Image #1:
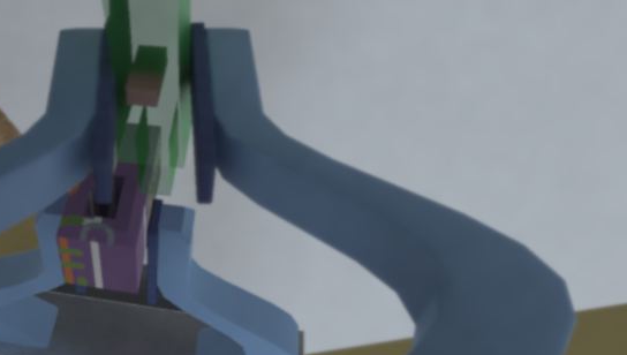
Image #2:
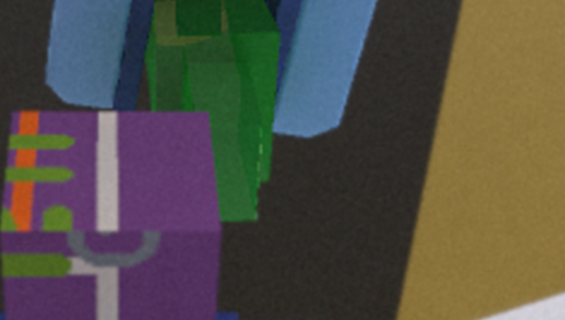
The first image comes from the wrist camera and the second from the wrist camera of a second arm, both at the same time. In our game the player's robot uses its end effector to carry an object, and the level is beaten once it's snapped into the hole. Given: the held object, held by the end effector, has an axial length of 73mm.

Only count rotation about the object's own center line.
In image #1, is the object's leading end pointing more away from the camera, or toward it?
Away
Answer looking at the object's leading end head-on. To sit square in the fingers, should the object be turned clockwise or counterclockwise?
Clockwise
